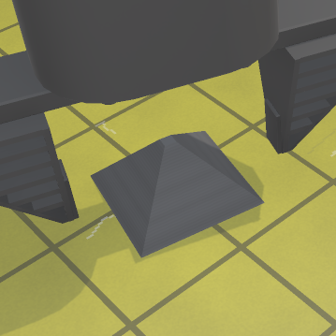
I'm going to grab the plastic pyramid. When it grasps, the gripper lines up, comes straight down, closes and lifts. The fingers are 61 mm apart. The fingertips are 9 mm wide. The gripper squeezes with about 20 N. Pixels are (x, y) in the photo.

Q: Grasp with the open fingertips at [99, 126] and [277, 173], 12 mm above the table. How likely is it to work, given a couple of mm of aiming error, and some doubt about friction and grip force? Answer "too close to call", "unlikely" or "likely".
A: unlikely
